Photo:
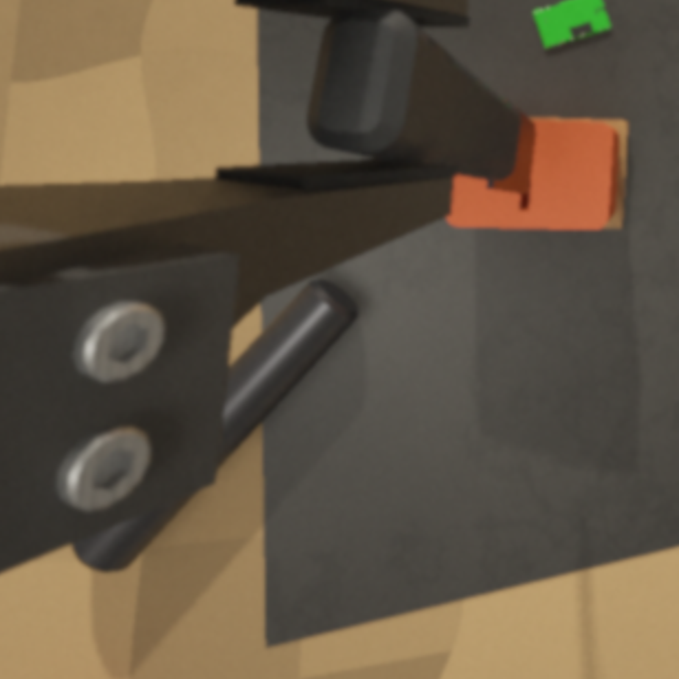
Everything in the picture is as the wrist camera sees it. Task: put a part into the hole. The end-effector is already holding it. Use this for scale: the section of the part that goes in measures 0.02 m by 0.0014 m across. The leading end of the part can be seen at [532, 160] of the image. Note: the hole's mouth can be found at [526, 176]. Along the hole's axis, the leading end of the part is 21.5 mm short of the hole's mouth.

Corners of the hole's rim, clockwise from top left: [524, 141], [534, 142], [529, 211], [518, 211]
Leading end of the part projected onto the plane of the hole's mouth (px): [543, 160]
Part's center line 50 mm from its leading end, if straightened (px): [495, 160]
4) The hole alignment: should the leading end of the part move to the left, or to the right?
Left
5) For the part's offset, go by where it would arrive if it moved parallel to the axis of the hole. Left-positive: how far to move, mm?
5 mm
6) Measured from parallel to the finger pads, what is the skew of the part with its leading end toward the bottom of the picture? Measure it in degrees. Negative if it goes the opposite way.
7.7
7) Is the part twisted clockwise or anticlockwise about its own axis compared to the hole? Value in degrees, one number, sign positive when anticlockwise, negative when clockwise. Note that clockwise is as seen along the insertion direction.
-2.1
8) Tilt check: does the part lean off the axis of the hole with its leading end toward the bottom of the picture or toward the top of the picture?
Down
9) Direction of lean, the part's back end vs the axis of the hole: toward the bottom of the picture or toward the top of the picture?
Up
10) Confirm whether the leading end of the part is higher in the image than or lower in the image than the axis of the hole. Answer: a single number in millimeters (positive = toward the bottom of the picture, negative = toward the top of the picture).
-5
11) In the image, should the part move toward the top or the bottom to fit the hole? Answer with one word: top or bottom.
bottom
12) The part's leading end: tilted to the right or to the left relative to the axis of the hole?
Left
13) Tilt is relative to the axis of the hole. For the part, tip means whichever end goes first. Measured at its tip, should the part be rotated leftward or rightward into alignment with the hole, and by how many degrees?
Rightward, 1.9°
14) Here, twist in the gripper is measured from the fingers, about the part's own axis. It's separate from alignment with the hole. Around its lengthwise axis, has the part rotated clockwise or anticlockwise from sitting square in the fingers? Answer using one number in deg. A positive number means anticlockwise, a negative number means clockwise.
-1.8
